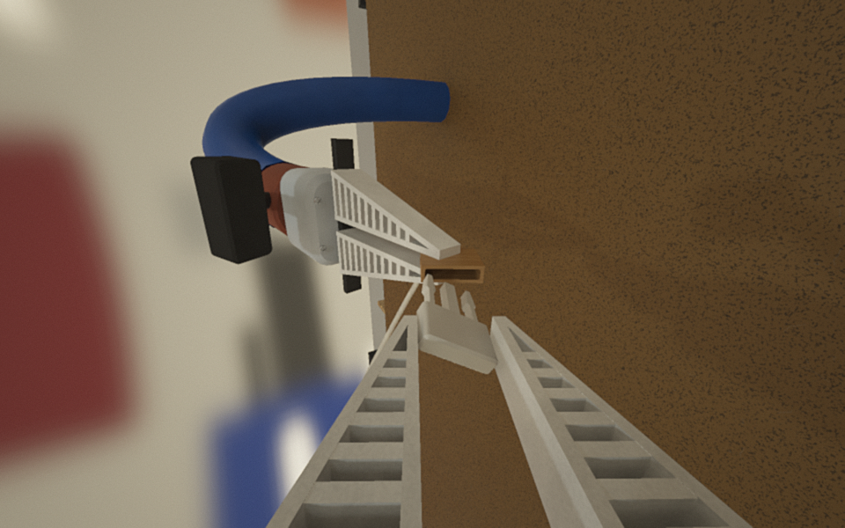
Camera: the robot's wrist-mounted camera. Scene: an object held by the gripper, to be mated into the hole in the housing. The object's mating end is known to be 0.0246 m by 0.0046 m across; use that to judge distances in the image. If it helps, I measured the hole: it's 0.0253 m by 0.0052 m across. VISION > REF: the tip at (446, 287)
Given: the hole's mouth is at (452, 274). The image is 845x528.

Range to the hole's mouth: 13.3 cm

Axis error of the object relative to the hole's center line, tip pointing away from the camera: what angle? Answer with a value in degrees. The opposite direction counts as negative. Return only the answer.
-6

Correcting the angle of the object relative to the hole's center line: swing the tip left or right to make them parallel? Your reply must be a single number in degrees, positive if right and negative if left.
-2
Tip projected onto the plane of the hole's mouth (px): (446, 284)

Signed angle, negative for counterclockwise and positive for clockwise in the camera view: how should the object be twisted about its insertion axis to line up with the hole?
-26°
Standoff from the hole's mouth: 2.3 mm

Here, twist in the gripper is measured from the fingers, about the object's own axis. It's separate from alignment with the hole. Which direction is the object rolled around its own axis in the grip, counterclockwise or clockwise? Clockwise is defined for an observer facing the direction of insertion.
Clockwise
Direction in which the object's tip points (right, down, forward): [-0.02, -0.49, 0.87]
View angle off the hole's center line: 26°

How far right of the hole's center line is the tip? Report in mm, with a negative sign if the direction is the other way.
-4.0

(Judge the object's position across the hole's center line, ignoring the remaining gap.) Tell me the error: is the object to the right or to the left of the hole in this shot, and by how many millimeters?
To the left, 4.0 millimeters

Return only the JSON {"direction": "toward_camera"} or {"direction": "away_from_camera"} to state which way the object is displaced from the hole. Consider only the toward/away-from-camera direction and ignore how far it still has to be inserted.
{"direction": "away_from_camera"}
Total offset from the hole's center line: 5.9 mm
